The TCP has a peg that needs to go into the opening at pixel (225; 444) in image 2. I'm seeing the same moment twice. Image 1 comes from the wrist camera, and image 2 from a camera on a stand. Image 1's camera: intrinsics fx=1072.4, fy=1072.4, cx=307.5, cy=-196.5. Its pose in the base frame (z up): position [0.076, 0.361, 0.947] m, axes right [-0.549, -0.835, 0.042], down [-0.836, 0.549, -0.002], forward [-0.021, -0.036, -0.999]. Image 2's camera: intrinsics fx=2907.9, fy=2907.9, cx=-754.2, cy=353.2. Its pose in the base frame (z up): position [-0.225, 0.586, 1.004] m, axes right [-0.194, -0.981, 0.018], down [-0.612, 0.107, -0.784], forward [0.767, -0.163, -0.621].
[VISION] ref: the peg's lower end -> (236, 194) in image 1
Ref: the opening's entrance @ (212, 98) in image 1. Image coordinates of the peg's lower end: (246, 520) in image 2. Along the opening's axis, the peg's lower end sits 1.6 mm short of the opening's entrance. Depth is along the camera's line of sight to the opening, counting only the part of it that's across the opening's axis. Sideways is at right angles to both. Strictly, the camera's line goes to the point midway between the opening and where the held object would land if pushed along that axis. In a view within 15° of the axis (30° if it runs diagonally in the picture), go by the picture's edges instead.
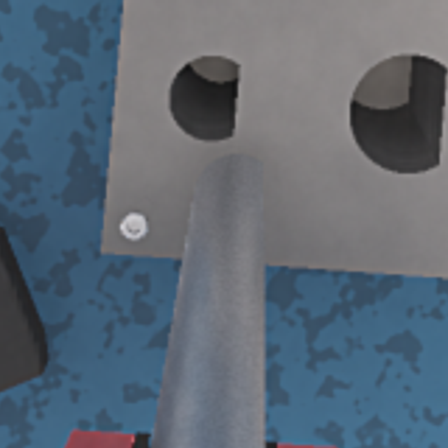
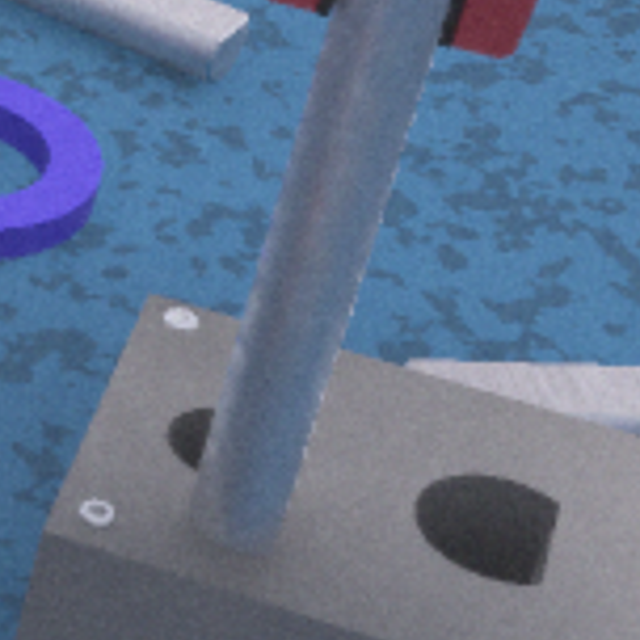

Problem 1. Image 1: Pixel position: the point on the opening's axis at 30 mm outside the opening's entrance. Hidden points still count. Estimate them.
(202, 153)
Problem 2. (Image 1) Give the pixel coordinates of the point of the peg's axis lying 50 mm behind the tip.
(227, 341)
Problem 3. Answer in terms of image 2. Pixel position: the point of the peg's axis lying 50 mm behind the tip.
(345, 203)
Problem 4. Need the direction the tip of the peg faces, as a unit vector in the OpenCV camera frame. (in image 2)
[-0.01, 0.78, 0.63]
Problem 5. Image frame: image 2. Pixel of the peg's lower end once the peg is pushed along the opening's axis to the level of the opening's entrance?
(243, 529)
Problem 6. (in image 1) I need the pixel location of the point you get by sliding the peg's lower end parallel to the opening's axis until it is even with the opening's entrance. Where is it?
(236, 191)
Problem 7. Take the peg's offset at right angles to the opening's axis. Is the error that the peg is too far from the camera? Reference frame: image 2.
No
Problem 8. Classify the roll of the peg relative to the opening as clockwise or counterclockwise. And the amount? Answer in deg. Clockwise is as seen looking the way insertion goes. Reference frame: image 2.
0 deg
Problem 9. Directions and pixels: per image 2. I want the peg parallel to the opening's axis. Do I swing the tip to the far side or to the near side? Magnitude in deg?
near side, 1 deg
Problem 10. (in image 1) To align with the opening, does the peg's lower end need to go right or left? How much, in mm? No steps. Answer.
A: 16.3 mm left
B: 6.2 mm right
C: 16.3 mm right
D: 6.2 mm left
D
